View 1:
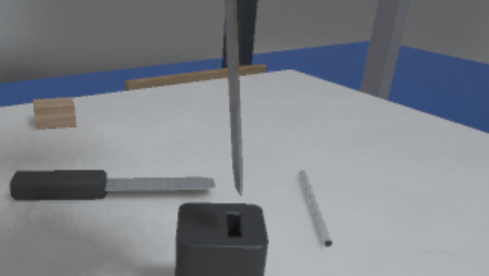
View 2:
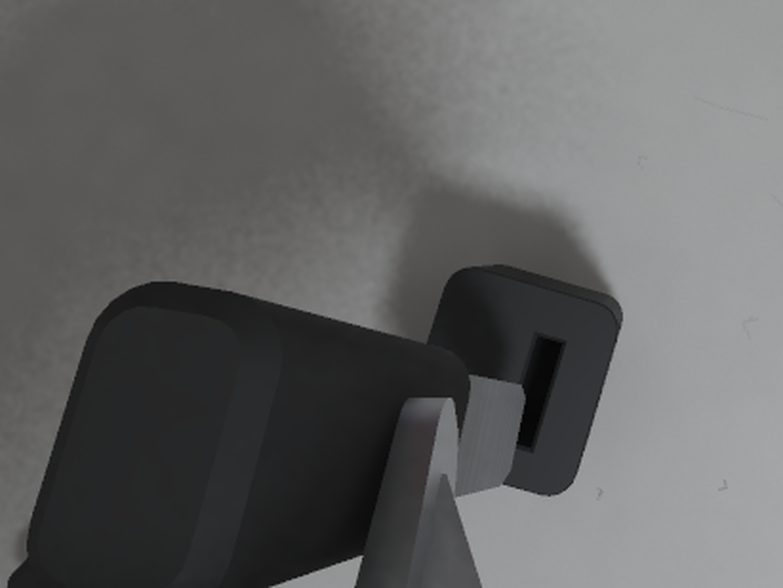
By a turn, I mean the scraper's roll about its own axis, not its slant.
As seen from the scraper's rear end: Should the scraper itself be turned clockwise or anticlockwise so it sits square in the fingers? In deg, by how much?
9° anticlockwise
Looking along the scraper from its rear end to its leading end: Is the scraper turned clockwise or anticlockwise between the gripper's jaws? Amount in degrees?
9° clockwise
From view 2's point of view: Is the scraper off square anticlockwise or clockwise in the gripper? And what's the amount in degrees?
9° clockwise
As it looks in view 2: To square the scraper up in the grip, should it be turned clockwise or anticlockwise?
anticlockwise
